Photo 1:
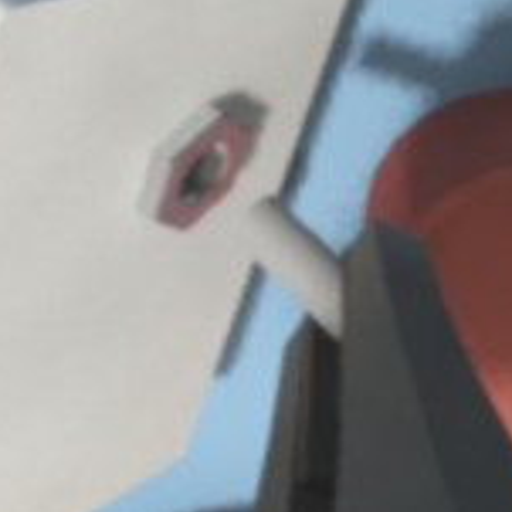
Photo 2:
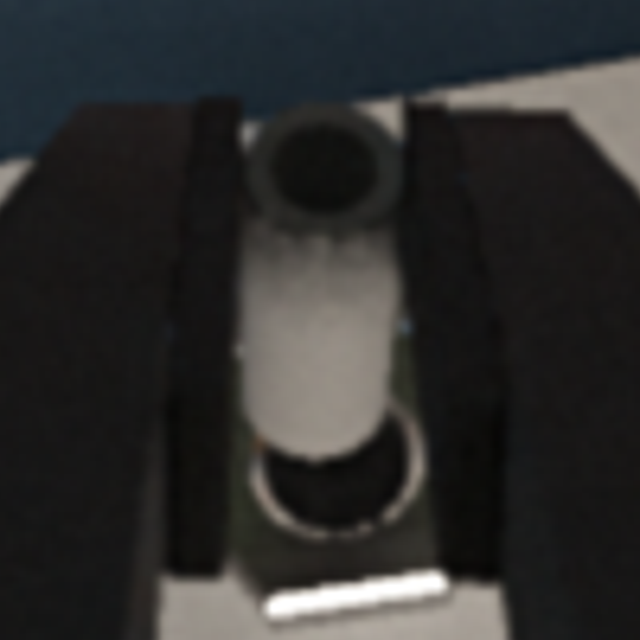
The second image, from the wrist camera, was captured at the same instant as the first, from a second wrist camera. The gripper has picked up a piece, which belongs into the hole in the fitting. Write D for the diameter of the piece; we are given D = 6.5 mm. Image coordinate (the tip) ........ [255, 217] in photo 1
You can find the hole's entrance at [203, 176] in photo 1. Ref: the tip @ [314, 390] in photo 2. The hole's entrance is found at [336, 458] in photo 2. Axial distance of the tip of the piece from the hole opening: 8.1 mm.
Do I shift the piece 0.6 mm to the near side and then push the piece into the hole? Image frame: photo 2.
No. That move goes the wrong way. Tilt the piece's tail end 8 degrees left and 2 degrees to the far side, pivoting on its tip. Move the piece 0.6 mm to the far side. Then slide it straight in.
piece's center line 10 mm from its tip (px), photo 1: [318, 278]
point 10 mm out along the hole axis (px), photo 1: [270, 225]
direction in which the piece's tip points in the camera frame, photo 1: [-0.69, -0.67, 0.28]
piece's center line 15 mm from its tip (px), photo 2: [322, 216]
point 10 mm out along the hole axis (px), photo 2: [310, 358]
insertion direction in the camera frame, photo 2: [0.16, 0.57, 0.80]
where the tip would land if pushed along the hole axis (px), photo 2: [335, 469]
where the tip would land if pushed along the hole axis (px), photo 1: [200, 177]
